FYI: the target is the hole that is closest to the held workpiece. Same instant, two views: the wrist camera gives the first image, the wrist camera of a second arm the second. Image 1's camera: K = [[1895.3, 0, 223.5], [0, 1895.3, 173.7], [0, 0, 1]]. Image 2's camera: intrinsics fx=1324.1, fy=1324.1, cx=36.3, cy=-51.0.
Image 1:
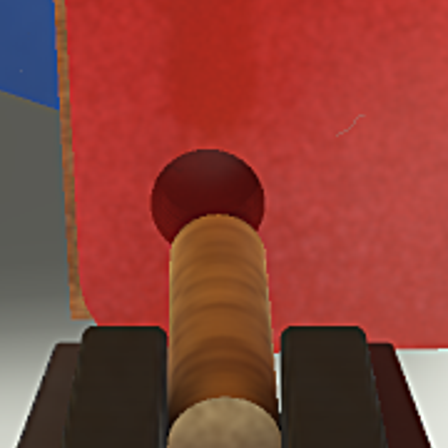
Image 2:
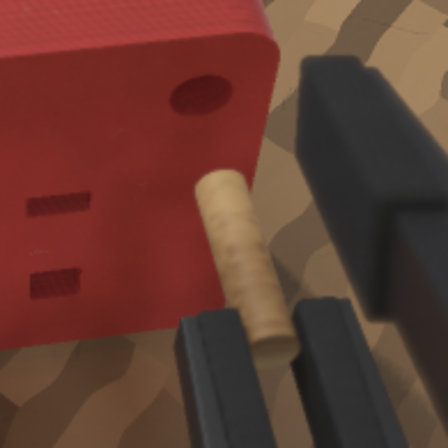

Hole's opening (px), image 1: [207, 203]
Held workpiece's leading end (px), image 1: [217, 257]
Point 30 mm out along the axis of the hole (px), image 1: [205, 318]
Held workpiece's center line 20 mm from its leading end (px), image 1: [221, 371]
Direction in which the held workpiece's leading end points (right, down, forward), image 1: [-0.02, -0.40, 0.92]
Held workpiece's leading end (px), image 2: [220, 187]
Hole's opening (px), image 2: [201, 96]
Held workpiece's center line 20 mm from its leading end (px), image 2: [251, 288]
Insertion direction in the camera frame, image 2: [-0.15, -0.70, 0.70]
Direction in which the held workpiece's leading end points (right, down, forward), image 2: [-0.13, -0.62, 0.77]
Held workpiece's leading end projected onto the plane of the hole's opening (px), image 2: [194, 100]
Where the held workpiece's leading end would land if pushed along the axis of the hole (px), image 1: [218, 194]
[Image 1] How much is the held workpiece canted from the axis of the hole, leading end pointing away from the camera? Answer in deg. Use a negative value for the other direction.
-6
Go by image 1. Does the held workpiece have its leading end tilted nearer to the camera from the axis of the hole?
Yes
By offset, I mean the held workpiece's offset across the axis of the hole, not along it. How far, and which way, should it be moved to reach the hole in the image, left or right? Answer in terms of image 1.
1.0 mm left
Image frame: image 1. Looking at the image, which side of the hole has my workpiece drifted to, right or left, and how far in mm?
Right, 1.0 mm
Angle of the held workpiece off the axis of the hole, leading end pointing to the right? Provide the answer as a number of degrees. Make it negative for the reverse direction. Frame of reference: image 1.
-1
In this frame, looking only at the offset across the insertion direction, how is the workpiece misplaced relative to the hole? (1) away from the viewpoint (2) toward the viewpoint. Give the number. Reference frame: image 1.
2
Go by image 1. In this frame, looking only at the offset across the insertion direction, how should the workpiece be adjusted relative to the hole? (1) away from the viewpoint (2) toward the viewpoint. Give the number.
1
